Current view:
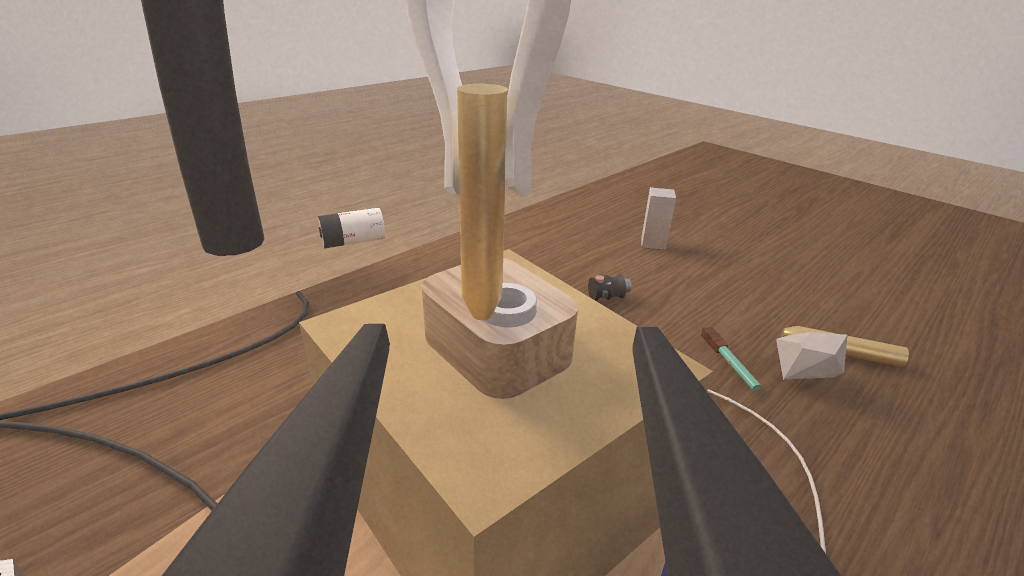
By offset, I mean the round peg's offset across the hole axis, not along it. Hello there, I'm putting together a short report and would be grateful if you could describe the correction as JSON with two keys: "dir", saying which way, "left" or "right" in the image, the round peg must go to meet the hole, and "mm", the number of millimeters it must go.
{"dir": "right", "mm": 10}
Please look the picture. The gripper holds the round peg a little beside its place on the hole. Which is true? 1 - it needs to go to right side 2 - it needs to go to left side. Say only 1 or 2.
1
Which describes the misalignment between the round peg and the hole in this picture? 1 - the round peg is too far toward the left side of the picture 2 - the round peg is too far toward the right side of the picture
1
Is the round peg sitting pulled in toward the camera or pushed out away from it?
Pulled in toward the camera, 13 mm.
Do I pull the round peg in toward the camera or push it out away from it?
Push it out away from the camera, 13 mm.
